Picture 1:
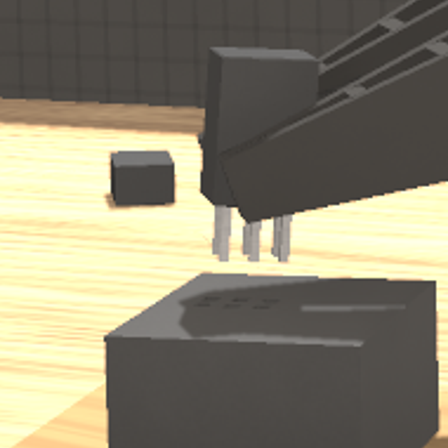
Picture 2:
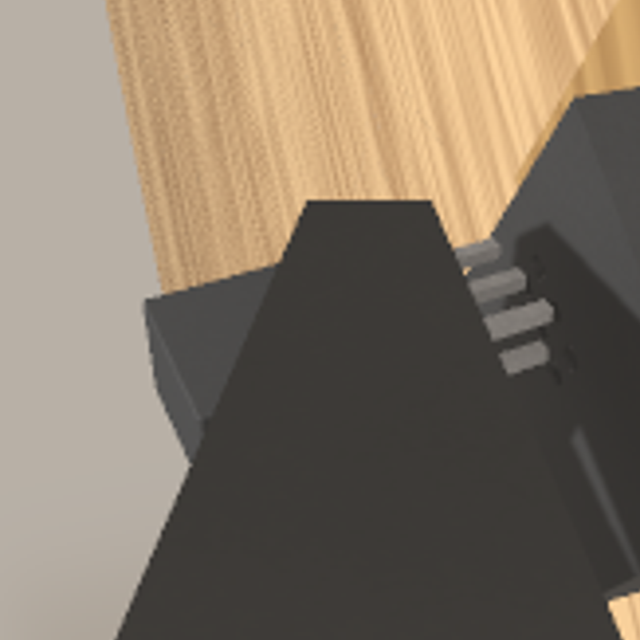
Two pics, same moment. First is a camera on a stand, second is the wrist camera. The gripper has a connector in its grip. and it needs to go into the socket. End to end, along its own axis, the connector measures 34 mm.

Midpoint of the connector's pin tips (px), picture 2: (519, 298)
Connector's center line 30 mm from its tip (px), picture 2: (221, 389)
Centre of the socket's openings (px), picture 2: (547, 321)
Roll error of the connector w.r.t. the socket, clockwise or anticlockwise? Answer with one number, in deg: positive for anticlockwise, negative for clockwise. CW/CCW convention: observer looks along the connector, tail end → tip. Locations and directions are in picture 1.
29
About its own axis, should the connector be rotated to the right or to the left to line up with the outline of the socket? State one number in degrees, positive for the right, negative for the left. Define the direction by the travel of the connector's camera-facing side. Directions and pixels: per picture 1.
-29
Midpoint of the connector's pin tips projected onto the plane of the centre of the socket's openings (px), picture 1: (251, 291)
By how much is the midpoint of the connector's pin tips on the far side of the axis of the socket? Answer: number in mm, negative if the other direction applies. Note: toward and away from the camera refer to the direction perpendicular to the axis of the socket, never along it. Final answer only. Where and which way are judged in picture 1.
8.5
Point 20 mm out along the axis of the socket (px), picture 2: (362, 361)
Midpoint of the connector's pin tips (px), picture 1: (250, 258)
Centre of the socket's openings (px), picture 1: (236, 302)
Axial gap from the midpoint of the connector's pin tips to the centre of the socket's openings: 5.7 mm
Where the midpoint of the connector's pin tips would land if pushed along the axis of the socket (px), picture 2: (573, 287)
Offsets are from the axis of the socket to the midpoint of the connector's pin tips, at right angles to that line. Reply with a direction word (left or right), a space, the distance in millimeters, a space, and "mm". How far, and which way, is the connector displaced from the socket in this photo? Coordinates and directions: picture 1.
right 2.4 mm
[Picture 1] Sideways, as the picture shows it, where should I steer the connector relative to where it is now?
Further left
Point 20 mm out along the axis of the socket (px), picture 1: (233, 182)
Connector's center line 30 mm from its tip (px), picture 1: (262, 79)
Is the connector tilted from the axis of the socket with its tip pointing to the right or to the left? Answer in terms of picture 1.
Left
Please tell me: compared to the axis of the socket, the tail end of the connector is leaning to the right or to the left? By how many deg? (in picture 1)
Right, 6 deg
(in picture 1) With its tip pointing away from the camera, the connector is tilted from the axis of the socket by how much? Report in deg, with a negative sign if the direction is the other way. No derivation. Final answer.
1
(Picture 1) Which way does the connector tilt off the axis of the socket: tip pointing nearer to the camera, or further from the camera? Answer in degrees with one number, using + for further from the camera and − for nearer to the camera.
1
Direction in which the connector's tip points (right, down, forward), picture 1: [-0.06, 0.99, 0.11]
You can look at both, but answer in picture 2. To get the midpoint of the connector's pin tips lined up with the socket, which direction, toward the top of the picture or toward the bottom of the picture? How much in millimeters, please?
Down, 2.8 mm
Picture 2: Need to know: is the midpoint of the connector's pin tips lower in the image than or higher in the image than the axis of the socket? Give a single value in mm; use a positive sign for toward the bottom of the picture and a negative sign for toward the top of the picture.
-2.8
